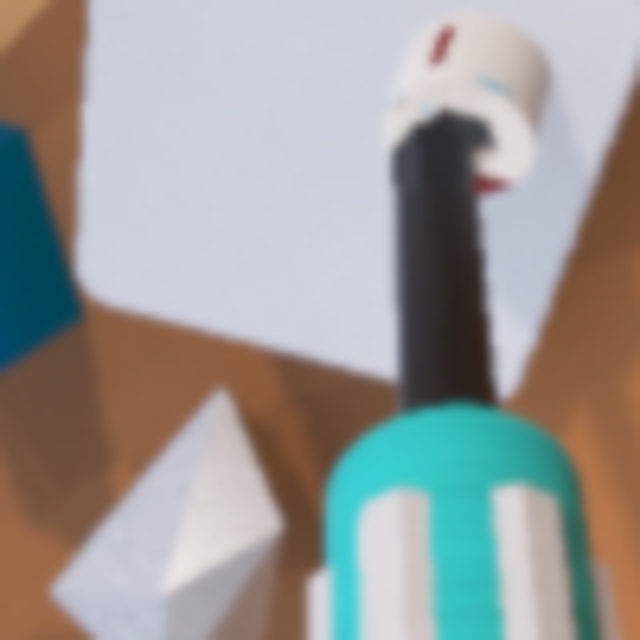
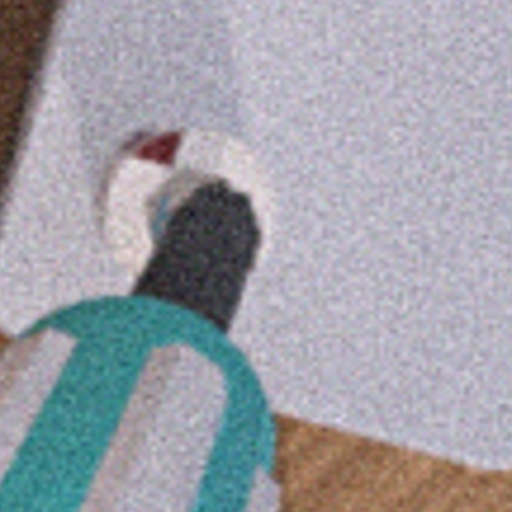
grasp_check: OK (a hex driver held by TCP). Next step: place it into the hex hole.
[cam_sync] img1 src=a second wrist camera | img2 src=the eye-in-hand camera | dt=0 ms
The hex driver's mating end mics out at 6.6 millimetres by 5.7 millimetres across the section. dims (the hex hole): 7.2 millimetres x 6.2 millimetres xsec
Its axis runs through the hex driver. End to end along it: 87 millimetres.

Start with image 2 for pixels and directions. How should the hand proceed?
Tilt the hex driver's tail end 14° to the right and 9° toward the top of the picture, pivoting on its tip. Twist it 5° clockwise, as seen from its tail end. Shift the hex driver 1.6 mm to the left. Then guide it straight in.
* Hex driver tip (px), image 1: (432, 149)
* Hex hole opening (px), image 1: (458, 140)
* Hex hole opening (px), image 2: (191, 215)
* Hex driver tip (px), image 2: (217, 224)
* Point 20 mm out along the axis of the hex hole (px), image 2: (232, 252)
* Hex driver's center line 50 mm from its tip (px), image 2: (98, 500)
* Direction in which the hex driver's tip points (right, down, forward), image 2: [0.20, -0.40, 0.89]
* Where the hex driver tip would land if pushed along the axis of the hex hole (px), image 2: (214, 221)
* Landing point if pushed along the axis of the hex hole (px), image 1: (437, 134)

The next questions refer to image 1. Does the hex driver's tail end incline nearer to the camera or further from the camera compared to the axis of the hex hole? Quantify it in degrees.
Nearer, 13°

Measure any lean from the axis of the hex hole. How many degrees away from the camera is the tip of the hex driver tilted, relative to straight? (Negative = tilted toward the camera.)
13°
